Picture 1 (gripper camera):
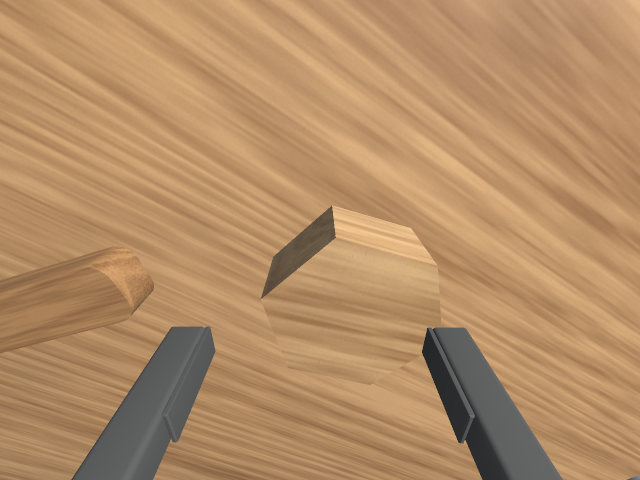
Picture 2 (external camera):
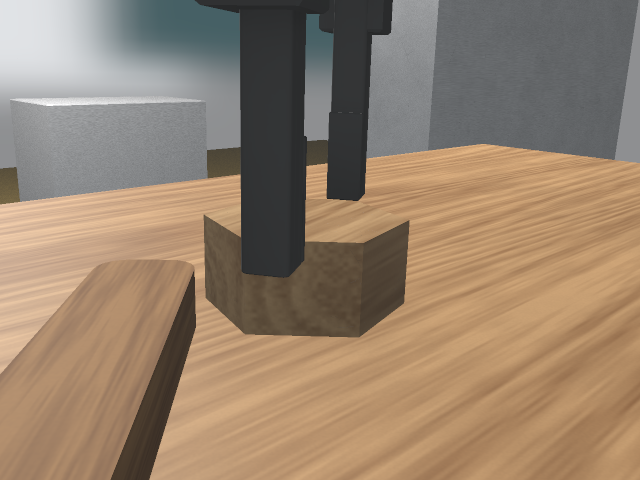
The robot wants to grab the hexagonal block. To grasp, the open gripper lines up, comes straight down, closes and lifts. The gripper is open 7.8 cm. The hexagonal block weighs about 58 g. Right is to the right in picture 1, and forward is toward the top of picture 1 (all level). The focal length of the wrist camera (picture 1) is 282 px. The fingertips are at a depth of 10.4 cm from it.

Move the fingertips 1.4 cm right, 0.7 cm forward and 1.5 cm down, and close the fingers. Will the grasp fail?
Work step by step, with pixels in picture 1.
Open fingertips: (256, 296) and (448, 297)
Their height above the table: 1.6 cm
Way in: clear.
The fingers overlap it by 1.4 cm from their tips.
Width at the pads: 6.4 cm
Once gripped, the pads press on it about 15° from head-on.
Weight: about 58 g
Center of mass: (351, 296), 0.1 cm horizontally from the middle of where it's gripped
The pads can hold that.
Answer: No
